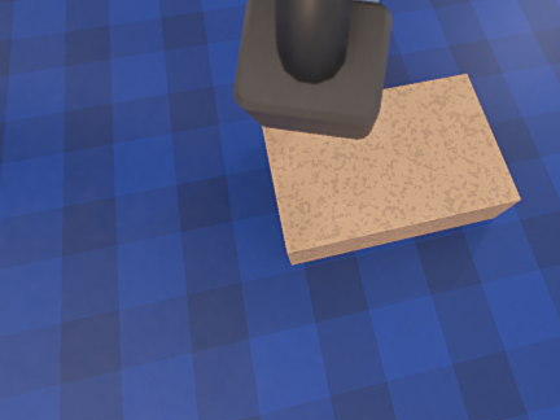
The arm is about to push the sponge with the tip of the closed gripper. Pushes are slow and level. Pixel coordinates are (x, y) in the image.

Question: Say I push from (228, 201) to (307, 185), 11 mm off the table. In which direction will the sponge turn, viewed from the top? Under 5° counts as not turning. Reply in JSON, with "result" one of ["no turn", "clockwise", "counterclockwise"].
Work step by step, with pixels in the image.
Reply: In the image, it goes mostly right.
The center of mass is at (381, 167).
The push's line passes through the center of mass.
Pushing right, through the center of mass, slides it with almost no turn.
Answer: {"result": "no turn"}
